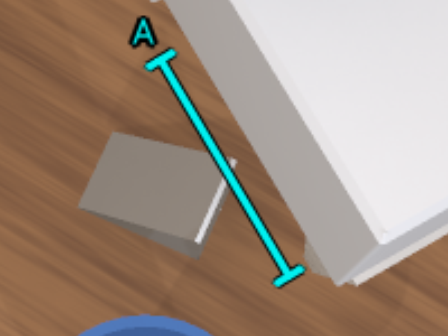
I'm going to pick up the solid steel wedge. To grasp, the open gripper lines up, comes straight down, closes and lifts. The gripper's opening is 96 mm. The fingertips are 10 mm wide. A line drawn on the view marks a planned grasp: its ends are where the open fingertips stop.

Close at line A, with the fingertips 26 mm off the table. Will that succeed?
No
